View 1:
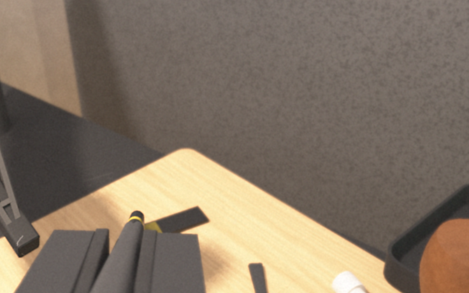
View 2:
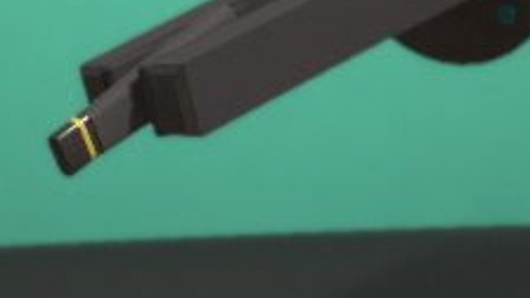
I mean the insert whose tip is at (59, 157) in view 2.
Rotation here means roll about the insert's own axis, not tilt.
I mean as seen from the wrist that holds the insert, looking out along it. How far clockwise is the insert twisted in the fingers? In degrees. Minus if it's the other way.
-1

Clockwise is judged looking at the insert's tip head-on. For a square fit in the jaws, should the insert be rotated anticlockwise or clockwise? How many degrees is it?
Anticlockwise, 1°

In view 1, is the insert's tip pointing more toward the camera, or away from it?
Away
